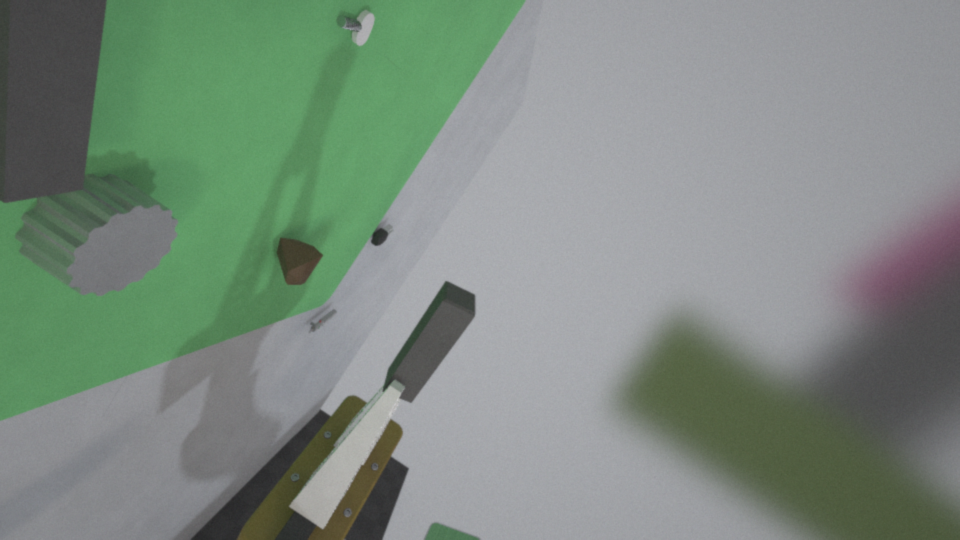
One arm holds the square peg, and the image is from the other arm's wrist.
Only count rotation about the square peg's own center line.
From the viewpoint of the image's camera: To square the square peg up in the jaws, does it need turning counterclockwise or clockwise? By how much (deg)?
clockwise, 16°
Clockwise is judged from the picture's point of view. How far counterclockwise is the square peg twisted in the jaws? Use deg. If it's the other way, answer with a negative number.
16
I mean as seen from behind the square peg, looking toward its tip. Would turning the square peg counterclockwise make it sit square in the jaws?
yes
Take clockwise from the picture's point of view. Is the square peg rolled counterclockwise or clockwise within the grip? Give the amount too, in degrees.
counterclockwise, 16°
